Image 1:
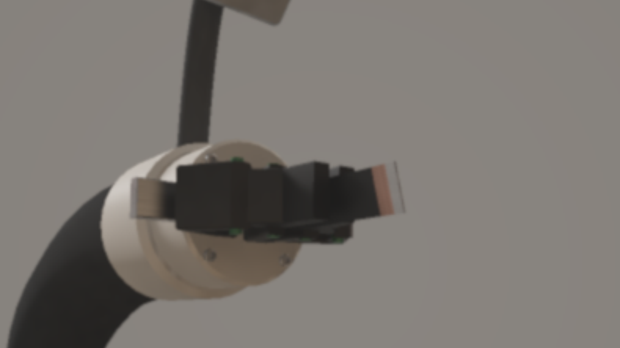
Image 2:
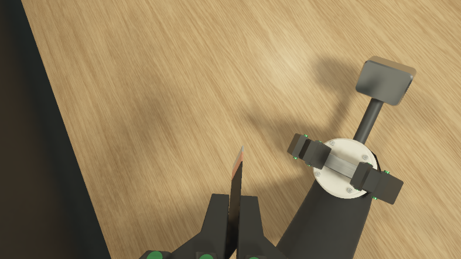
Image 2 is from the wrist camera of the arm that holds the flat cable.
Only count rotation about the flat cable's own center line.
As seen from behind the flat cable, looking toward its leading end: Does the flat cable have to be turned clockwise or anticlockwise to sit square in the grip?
anticlockwise
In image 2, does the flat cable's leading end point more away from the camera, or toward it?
away
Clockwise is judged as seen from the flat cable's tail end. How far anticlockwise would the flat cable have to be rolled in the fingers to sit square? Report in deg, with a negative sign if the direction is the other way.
15
